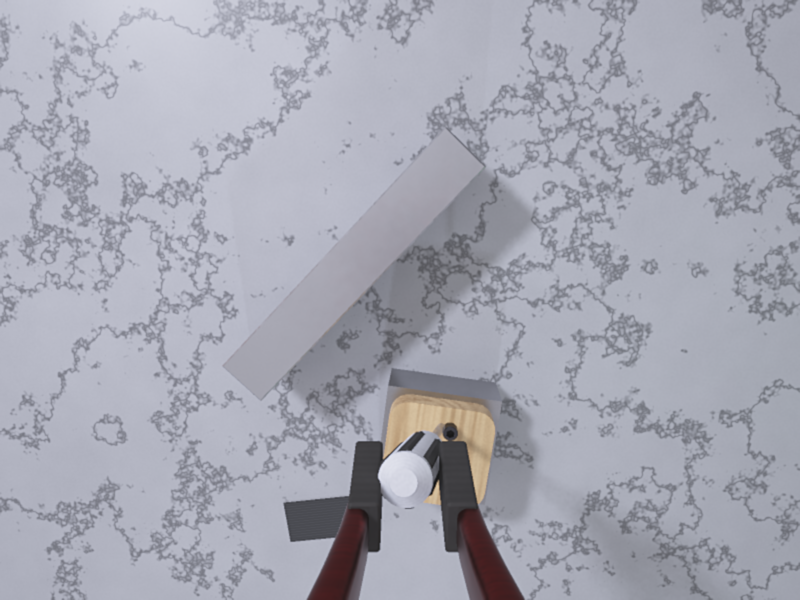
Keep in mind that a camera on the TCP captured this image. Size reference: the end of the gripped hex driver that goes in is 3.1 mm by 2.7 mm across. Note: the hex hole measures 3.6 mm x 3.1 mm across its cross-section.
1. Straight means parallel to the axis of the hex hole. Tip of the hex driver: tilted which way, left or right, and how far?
4° to the right

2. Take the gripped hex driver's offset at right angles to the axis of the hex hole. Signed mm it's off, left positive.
3.3 mm

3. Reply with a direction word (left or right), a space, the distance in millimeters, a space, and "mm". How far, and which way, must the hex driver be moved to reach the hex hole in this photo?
right 3.3 mm

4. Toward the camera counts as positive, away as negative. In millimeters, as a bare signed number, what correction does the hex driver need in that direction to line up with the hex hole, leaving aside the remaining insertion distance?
-3.8

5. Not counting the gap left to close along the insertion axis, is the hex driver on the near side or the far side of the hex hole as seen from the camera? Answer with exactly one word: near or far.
near

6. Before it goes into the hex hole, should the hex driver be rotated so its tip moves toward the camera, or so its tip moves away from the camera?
It should be rotated so its tip moves toward the camera.

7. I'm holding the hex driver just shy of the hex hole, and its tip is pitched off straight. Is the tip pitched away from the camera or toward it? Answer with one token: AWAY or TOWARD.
AWAY

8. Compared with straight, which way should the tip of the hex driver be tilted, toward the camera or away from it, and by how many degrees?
Toward the camera, 16°
